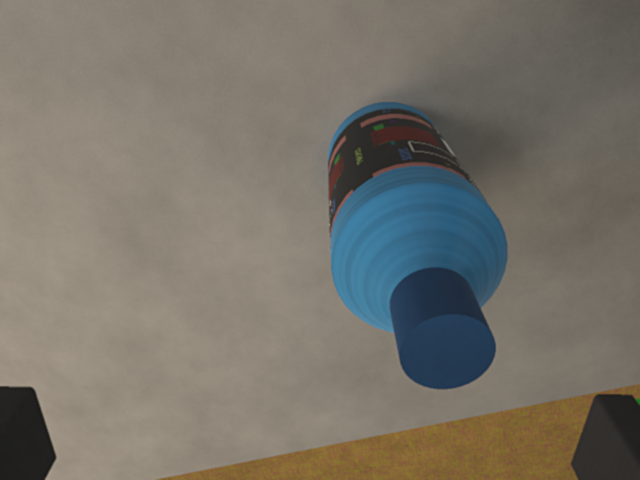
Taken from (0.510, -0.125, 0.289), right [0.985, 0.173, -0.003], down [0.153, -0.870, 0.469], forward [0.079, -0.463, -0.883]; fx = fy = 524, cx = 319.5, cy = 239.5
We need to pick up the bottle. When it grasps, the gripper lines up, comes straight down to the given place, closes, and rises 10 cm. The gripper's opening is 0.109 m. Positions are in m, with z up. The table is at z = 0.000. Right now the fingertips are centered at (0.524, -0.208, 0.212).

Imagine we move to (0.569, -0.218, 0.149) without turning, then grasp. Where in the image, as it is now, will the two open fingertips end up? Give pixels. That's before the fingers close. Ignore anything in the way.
(281, 312) and (614, 316)

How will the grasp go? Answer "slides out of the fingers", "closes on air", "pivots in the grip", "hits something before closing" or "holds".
holds

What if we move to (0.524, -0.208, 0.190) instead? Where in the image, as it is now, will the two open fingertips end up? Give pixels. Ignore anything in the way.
(89, 352) and (541, 358)

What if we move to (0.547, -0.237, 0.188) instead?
(183, 440) and (582, 445)
